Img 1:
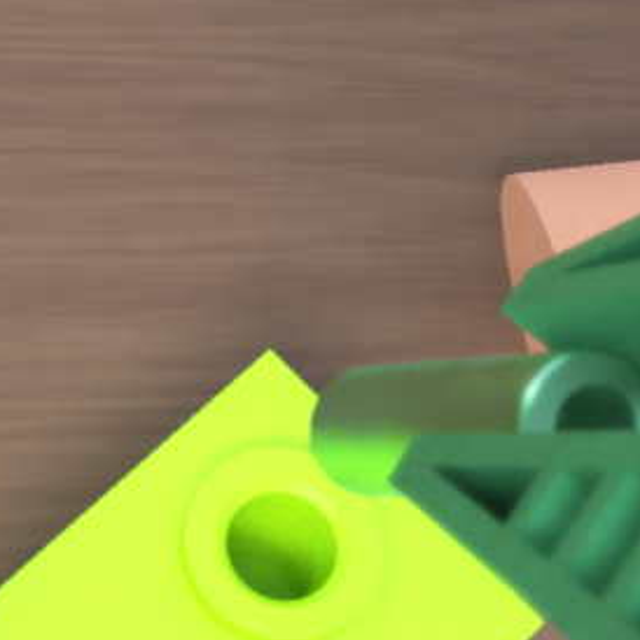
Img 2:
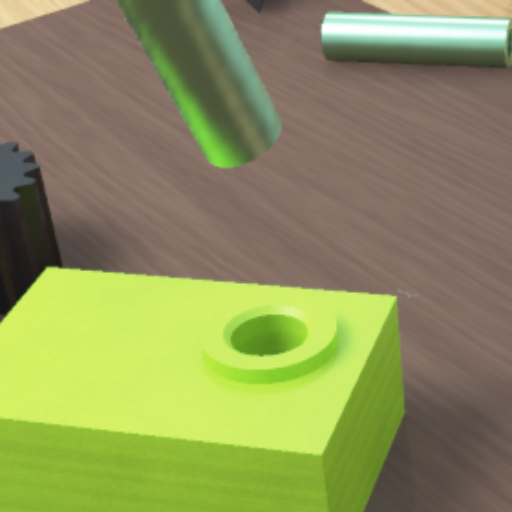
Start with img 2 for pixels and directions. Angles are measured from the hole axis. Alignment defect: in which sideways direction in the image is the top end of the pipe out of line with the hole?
Left
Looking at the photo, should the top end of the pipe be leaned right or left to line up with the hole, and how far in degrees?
Right, 17°
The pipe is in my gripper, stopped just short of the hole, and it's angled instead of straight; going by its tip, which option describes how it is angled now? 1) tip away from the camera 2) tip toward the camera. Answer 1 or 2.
1
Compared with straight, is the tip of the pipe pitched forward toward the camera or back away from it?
The tip is pitched back away from the camera.
